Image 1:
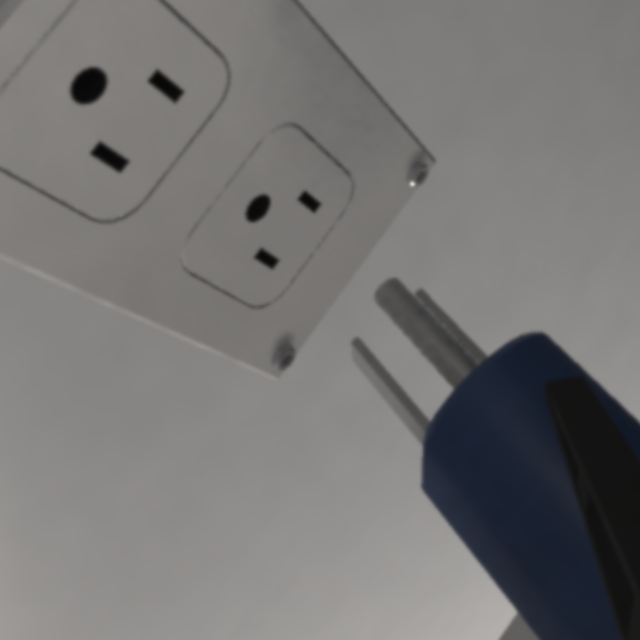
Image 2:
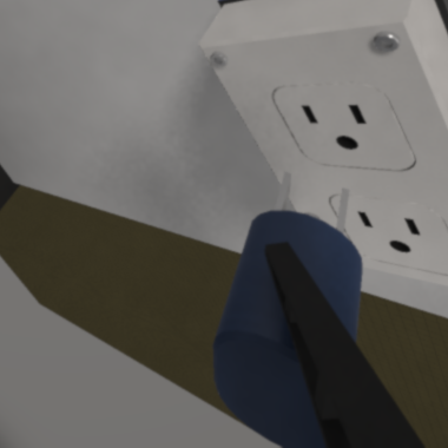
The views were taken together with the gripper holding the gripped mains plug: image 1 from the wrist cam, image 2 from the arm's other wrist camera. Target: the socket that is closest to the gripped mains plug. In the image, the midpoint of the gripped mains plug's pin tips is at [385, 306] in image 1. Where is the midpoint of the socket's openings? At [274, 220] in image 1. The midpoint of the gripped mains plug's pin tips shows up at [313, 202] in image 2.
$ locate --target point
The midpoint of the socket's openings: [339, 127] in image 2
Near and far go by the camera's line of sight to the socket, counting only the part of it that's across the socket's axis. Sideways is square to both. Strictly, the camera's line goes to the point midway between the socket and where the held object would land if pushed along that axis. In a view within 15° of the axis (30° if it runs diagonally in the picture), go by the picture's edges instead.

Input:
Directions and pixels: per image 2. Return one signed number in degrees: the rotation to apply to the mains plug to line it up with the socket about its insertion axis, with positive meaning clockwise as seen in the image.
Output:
-23
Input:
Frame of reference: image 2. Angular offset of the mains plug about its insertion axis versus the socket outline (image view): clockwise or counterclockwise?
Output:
clockwise
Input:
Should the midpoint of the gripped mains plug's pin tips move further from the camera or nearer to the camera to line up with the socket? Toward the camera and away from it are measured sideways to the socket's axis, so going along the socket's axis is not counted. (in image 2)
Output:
Nearer
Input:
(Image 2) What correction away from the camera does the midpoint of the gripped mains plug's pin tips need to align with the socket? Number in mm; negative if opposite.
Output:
-1
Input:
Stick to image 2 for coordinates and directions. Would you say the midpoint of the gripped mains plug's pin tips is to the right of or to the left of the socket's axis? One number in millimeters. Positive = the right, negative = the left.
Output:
0
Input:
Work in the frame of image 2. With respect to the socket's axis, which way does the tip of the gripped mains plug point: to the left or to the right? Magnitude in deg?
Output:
4° left
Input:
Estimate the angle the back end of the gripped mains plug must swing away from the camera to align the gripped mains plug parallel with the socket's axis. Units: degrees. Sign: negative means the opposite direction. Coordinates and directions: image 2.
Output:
9
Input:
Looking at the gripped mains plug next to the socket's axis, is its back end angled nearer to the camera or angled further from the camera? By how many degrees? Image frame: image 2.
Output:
9° nearer
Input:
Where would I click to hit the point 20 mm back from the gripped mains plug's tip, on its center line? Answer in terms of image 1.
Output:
[487, 420]
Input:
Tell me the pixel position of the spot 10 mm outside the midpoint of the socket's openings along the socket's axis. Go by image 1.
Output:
[312, 252]
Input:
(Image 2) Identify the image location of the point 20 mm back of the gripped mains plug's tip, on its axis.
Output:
[300, 269]
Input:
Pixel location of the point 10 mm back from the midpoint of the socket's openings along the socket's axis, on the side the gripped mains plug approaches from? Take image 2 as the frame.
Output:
[331, 153]
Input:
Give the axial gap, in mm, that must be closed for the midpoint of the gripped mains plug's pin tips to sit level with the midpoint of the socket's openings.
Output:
26 mm
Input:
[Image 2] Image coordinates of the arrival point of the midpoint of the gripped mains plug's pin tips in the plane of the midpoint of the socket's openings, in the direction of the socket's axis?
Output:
[337, 129]
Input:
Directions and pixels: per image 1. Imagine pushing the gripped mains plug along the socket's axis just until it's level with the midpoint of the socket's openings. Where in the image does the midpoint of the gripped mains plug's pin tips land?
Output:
[275, 214]
